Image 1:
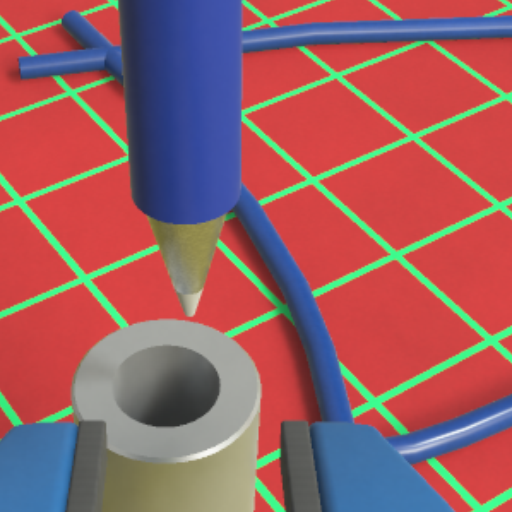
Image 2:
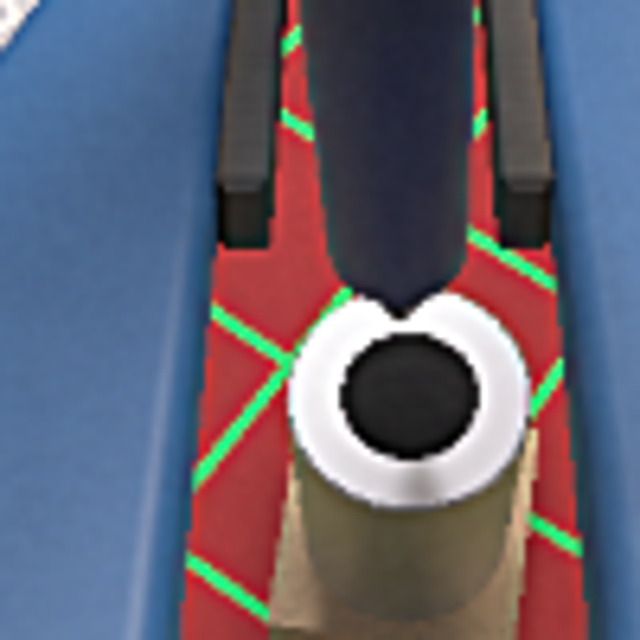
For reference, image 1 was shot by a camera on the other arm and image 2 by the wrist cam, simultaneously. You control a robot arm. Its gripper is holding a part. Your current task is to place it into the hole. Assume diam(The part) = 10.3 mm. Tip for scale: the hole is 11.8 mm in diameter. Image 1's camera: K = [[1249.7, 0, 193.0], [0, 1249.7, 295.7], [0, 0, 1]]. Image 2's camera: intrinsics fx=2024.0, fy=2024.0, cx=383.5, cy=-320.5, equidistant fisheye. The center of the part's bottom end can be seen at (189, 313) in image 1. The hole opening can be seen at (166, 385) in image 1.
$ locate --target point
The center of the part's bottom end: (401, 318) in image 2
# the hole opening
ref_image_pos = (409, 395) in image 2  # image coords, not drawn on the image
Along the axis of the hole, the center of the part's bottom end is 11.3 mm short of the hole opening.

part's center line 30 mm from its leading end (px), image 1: (182, 59)
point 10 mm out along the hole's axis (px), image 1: (164, 320)
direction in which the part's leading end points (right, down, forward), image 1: [0.02, 0.73, 0.68]
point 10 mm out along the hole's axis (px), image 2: (411, 352)
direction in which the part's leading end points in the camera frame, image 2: [0.02, 0.63, 0.78]
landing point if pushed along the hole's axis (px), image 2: (400, 368)
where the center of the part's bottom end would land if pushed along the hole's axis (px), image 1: (189, 386)

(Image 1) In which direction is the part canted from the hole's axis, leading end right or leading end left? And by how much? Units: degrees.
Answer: right, 1.2°

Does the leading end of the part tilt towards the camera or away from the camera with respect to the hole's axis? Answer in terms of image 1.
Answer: towards

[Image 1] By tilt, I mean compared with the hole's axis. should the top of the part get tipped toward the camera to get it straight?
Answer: yes

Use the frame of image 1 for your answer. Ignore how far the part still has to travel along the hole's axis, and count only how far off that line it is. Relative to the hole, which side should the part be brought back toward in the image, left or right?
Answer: Left

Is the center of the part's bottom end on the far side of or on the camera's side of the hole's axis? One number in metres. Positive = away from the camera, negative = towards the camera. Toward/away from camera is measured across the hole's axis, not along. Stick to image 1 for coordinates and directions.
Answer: -0.0002

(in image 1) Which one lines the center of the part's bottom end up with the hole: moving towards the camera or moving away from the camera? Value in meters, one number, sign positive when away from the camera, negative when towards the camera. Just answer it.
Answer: +0.0002
